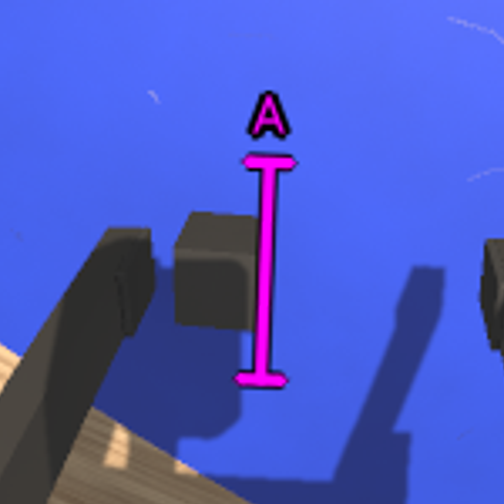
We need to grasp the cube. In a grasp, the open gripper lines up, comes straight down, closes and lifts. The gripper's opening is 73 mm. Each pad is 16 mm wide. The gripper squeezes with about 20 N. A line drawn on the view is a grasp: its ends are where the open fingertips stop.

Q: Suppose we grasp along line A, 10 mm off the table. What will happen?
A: It's held firmly, and lifts cleanly.
